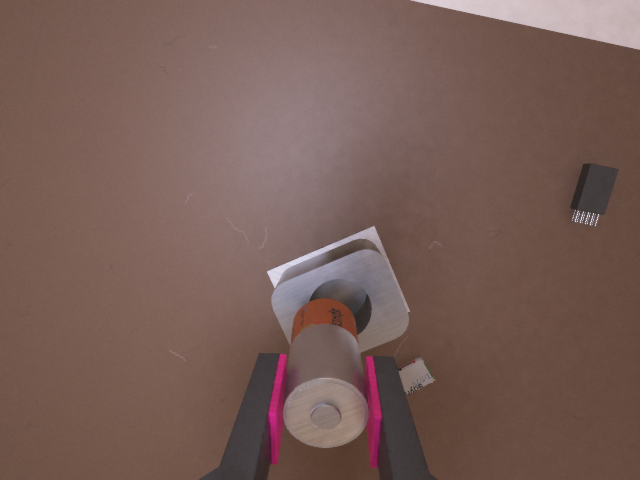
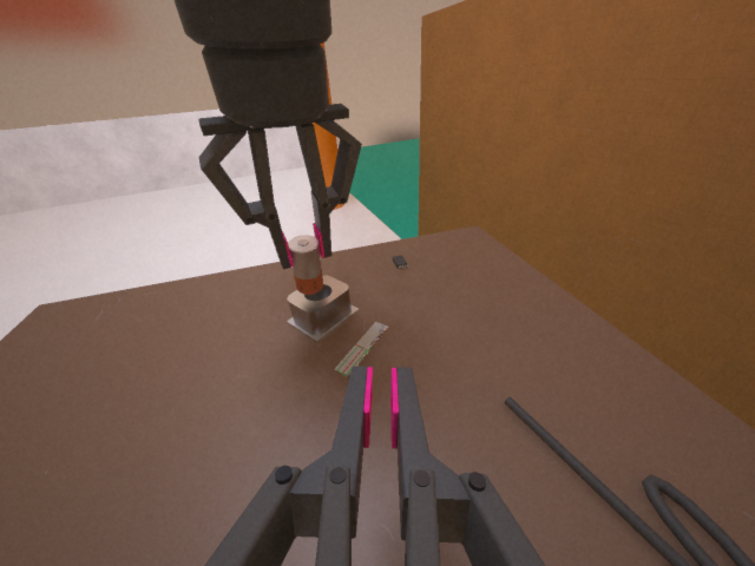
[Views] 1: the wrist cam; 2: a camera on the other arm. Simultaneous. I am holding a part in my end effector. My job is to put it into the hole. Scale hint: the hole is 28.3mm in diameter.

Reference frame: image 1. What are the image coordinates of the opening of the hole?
(339, 309)
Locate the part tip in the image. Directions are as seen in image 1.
(324, 326)
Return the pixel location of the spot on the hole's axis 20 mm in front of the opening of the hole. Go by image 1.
(340, 326)
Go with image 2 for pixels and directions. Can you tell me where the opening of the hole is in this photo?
(318, 292)
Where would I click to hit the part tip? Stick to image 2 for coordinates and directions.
(310, 285)
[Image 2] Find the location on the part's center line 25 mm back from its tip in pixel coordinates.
(306, 265)
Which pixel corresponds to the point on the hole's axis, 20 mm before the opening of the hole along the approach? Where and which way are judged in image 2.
(314, 275)
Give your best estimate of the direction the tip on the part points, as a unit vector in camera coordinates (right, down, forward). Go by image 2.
[-0.04, 0.73, 0.68]
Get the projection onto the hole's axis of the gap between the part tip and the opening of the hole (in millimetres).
12.7
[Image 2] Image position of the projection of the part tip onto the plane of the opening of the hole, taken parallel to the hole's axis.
(312, 295)
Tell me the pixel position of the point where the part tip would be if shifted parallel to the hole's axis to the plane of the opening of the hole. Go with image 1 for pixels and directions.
(324, 315)
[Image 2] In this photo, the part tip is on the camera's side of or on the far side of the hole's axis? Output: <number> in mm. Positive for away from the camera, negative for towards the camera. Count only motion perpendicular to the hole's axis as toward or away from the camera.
-3.8
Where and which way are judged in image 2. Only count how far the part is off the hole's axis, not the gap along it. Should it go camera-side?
No.
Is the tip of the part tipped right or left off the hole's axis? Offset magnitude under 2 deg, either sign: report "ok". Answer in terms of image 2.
left
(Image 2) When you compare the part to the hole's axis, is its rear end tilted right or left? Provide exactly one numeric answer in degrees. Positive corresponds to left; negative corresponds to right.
-3.1
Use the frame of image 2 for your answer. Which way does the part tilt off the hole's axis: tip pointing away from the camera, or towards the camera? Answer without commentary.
away
